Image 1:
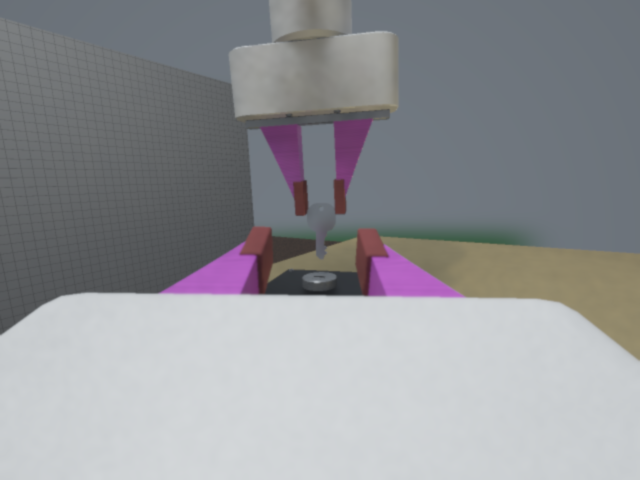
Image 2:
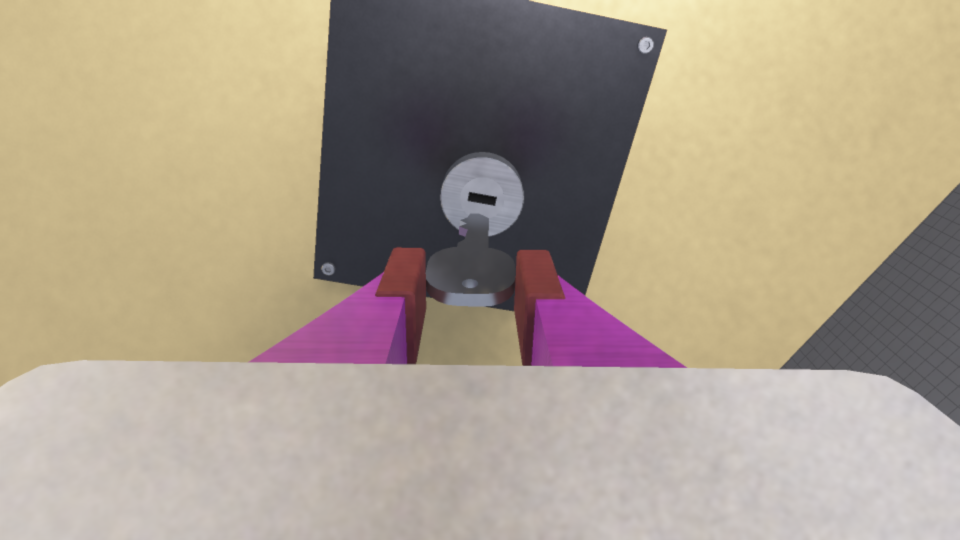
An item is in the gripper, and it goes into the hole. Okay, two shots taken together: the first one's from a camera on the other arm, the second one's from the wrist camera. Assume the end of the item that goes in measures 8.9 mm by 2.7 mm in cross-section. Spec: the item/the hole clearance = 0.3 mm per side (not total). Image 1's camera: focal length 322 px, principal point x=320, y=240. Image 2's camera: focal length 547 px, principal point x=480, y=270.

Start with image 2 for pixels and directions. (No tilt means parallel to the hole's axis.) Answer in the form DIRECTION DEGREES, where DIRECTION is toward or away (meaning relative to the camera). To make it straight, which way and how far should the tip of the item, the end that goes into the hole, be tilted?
away 6

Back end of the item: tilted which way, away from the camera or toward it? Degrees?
Away from the camera, 6°

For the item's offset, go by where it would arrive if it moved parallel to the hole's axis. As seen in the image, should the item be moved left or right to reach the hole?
Right

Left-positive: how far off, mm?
2.4 mm

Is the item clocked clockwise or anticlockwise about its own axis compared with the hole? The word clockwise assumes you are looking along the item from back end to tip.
anticlockwise

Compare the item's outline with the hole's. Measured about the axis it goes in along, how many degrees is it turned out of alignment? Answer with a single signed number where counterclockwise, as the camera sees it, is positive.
+9 degrees
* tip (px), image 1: x=321, y=259
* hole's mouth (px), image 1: x=319, y=276
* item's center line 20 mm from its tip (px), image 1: x=321, y=234
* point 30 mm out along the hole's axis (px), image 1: x=317, y=240
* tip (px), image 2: x=474, y=217
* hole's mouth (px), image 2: x=482, y=198
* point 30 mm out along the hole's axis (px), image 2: x=482, y=232
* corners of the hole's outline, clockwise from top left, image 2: x=469, y=191, x=497, y=196, x=495, y=206, x=467, y=201
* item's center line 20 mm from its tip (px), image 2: x=472, y=248
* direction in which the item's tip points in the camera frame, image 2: [0.02, -0.53, 0.85]
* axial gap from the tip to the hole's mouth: 14.4 mm
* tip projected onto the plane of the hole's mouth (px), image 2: x=475, y=202
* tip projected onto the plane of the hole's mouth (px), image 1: x=322, y=276
